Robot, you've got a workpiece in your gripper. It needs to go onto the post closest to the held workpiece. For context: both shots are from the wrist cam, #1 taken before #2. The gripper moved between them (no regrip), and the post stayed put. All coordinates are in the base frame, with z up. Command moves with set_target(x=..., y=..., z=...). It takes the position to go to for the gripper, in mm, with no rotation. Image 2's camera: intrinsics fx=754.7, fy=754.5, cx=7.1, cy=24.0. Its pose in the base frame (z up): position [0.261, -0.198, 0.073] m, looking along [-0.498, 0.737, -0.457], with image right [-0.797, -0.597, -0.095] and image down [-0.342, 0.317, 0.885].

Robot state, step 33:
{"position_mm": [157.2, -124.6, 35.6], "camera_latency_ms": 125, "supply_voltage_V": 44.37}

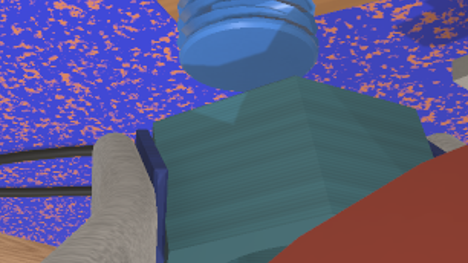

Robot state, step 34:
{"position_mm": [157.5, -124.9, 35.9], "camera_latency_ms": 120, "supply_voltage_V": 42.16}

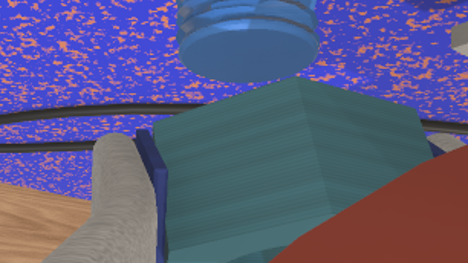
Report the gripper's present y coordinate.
-124.9
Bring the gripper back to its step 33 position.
set_target(x=157.2, y=-124.6, z=35.6)
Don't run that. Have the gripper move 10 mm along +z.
set_target(x=157.5, y=-124.9, z=45.9)
